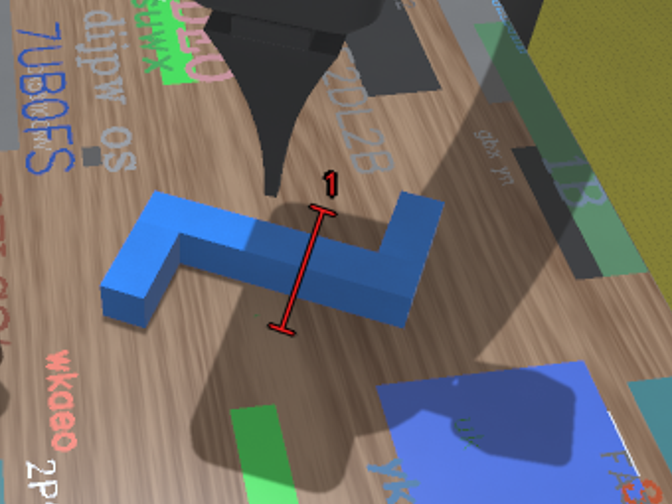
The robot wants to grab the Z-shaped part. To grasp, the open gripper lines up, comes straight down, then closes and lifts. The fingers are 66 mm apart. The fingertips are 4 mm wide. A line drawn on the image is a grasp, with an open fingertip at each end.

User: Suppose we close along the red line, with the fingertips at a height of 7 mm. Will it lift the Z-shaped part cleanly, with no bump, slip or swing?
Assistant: Yes.
